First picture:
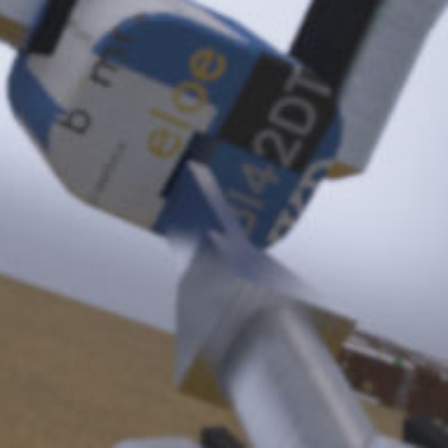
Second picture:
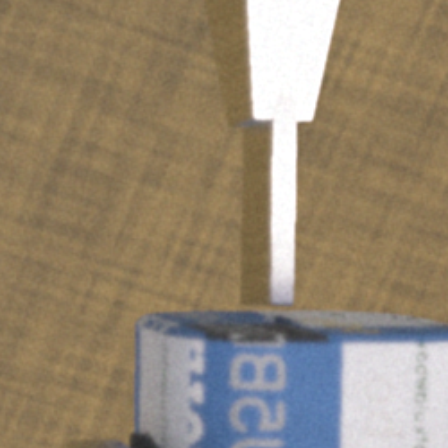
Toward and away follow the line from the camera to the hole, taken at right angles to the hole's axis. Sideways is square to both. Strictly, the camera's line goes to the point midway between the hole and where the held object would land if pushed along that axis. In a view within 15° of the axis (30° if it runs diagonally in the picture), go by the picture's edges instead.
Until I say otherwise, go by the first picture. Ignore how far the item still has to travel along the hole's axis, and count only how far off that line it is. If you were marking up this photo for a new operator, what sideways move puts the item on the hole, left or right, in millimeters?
Right, 0.9 mm
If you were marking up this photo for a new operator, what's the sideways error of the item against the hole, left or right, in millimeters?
Left, 0.9 mm
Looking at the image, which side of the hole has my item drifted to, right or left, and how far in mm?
Left, 0.9 mm
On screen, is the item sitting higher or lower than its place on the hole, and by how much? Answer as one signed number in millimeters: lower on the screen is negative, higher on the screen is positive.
-2.1 mm
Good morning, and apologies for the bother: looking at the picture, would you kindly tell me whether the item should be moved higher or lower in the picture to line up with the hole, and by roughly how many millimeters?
Higher, by 2.1 mm
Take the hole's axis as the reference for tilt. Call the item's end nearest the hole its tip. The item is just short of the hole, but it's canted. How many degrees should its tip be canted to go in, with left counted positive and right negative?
+4°
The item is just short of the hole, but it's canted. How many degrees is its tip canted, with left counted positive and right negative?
-4°
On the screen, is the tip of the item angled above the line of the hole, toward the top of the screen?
Yes
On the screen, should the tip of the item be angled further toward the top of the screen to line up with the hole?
No
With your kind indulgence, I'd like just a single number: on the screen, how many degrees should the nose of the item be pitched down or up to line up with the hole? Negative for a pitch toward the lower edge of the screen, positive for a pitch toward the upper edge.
-5°
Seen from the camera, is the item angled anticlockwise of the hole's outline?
Yes
